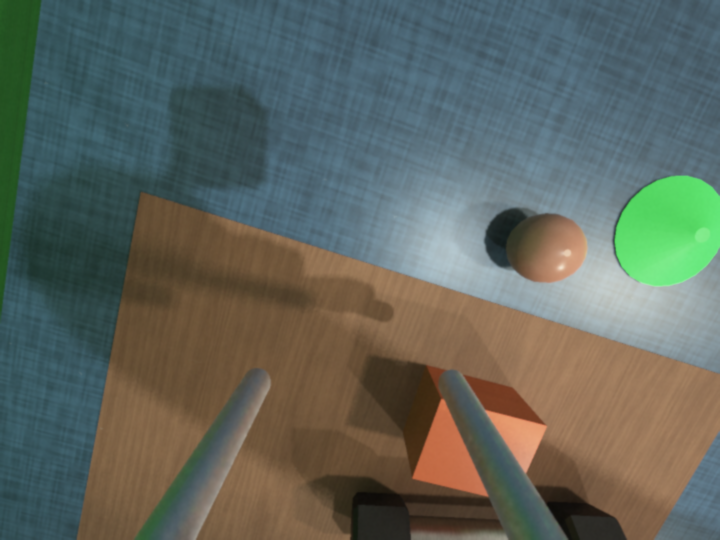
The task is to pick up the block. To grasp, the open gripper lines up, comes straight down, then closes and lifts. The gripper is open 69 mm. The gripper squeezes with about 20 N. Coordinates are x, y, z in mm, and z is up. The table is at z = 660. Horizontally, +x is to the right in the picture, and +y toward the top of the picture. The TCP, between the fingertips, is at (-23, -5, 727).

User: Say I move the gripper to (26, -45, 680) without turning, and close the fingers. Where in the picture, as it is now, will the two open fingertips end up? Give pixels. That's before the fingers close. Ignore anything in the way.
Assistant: (381, 400) and (498, 401)

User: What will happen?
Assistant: A finger hits the block on the way in.
